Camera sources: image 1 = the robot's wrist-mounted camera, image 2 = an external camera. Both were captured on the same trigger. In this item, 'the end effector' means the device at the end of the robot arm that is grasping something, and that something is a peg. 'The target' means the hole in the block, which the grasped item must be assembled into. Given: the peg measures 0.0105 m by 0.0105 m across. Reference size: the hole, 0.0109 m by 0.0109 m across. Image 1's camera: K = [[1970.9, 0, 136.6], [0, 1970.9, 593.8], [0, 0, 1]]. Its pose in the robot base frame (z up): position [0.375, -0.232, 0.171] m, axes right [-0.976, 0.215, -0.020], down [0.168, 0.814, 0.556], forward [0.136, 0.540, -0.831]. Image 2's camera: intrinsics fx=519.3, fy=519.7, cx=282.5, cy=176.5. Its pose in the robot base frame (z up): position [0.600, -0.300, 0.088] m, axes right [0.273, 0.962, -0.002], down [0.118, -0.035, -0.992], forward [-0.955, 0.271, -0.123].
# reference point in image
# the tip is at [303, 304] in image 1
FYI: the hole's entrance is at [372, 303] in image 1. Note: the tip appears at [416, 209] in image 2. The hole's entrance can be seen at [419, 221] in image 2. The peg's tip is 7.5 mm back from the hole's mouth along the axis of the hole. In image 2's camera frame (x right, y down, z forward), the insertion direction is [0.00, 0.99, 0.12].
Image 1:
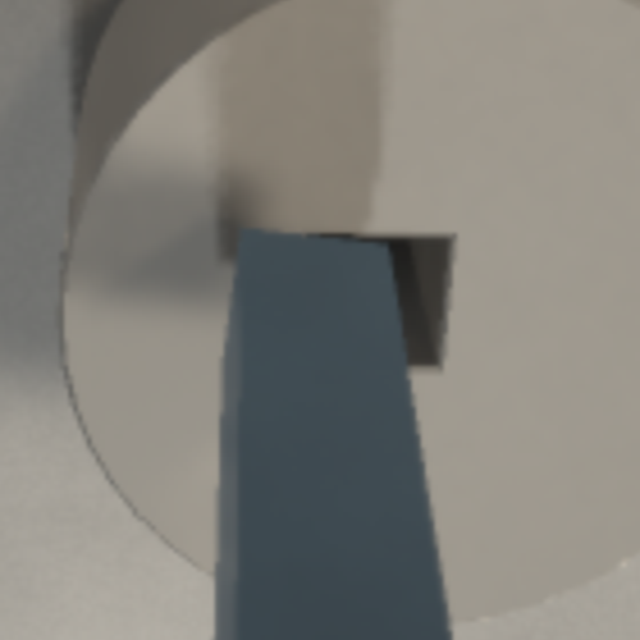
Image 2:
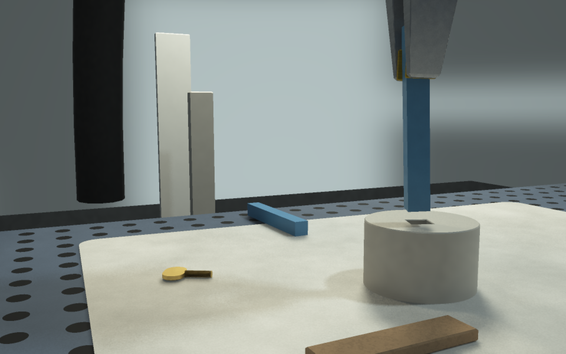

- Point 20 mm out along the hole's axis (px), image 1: [396, 431]
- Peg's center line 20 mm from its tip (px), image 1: [310, 427]
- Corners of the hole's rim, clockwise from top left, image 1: [304, 235], [451, 237], [438, 368], [297, 366]
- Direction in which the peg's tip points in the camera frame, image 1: [0.05, -0.51, 0.86]
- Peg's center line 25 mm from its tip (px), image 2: [416, 158]
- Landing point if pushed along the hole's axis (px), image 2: [416, 224]
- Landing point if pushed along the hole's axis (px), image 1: [298, 261]
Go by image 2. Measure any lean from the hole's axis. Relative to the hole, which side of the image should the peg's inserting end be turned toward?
Left
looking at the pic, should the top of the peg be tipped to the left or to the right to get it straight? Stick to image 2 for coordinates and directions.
right
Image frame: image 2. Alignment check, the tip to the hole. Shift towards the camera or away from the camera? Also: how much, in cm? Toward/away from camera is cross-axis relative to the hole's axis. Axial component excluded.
0.7 cm away
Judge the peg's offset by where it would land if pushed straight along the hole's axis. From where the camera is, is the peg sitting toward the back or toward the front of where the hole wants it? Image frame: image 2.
front
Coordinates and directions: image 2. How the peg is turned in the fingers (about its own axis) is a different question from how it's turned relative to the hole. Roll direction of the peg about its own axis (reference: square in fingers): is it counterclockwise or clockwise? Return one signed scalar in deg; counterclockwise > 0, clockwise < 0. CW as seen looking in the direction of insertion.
-6.0
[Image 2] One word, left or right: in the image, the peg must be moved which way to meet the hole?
right
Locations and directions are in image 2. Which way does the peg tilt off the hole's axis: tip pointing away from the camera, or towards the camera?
Away
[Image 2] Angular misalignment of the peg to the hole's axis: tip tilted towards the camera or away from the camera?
Away
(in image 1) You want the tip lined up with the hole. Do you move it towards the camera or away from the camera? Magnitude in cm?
0.4 cm away
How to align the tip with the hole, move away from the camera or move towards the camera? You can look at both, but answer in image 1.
Away
